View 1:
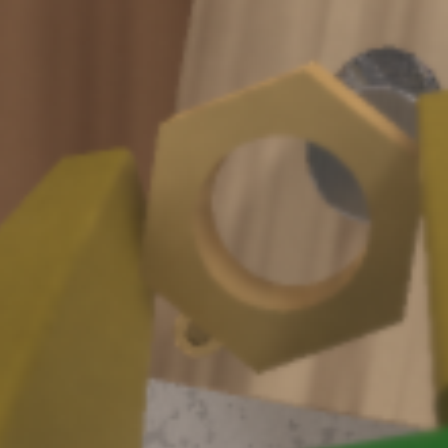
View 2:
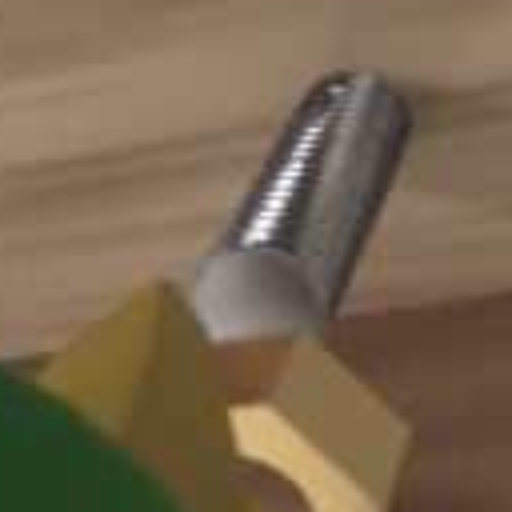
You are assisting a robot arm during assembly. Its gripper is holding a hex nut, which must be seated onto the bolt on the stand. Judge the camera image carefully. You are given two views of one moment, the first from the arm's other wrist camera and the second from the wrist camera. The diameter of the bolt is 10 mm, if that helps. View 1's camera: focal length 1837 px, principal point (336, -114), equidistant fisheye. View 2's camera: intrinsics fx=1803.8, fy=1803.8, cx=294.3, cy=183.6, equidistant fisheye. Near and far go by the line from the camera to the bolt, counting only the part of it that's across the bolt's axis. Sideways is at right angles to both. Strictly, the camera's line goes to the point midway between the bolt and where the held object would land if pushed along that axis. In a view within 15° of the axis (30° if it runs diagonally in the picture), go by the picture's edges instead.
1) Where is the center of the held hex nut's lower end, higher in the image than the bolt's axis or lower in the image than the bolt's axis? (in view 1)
lower
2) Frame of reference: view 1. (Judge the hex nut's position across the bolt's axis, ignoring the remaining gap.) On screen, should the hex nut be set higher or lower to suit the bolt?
higher
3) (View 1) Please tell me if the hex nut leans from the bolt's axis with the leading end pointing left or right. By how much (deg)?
right, 1°
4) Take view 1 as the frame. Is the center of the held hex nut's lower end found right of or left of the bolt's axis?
left
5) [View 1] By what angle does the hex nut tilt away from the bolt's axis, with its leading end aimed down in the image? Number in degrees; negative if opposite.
+2
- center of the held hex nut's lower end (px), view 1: (293, 204)
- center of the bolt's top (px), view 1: (375, 155)
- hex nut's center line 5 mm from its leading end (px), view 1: (286, 215)
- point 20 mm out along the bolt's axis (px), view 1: (365, 204)
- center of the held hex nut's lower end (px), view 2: (276, 441)
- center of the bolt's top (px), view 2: (258, 310)
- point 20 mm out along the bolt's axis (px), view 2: (169, 478)
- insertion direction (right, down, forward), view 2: [0.24, -0.44, 0.87]
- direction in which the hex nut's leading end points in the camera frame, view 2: [0.26, -0.46, 0.85]
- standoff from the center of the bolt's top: 10 mm
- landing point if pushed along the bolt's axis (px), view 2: (312, 361)
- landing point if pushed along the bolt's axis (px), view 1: (304, 180)
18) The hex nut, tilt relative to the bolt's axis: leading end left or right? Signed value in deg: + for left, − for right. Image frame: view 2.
-1
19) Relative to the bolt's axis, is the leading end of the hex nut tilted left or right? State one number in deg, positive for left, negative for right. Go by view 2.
-1
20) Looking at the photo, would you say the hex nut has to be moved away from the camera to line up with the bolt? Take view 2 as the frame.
No
